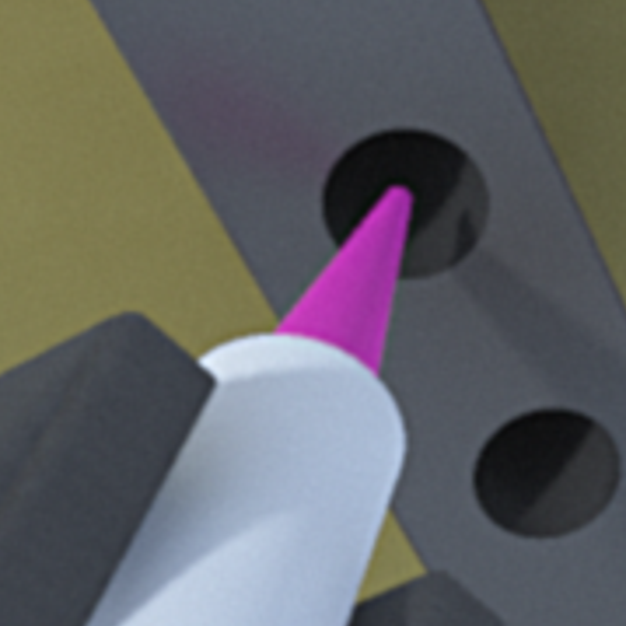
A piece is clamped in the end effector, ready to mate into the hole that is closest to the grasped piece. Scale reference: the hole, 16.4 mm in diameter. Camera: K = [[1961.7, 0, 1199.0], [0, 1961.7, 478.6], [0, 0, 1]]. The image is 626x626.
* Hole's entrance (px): [407, 205]
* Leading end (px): [399, 198]
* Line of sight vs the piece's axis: 22°
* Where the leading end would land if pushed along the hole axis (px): [398, 197]
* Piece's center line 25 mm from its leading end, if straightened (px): [441, 277]
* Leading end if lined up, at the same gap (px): [407, 206]
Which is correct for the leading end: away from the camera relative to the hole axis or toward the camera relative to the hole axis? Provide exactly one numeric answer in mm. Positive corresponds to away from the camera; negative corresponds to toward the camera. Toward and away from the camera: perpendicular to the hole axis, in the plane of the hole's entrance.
-1.1
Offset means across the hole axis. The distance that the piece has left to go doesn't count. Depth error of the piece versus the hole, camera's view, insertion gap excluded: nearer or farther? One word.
nearer
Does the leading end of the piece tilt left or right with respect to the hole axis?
Right
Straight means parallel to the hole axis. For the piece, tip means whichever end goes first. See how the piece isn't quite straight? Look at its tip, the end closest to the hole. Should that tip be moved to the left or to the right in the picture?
Left
